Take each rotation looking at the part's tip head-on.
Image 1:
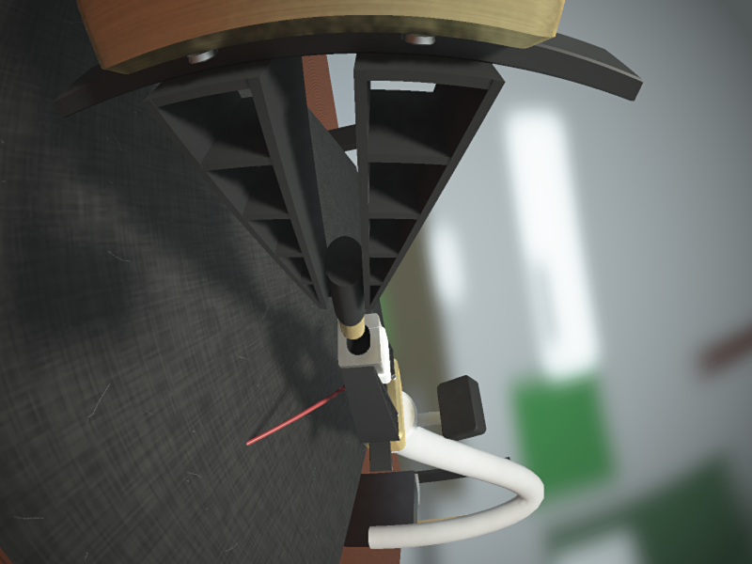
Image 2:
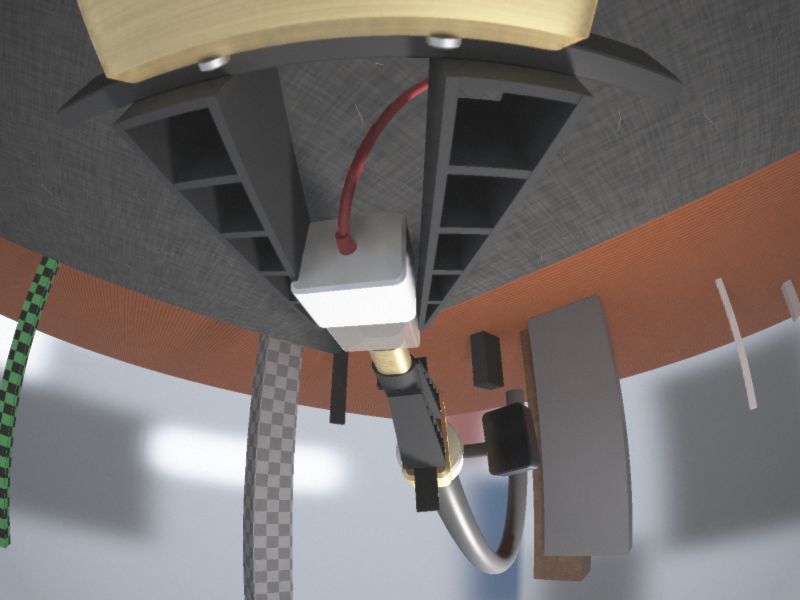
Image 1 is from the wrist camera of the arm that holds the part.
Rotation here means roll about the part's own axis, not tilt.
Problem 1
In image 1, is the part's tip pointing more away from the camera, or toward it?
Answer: away
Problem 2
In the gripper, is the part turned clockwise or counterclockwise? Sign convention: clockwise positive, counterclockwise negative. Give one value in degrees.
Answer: 4.5
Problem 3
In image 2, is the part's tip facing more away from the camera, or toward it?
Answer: toward
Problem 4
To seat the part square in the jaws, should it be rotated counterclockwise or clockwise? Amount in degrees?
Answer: 4.5° counterclockwise
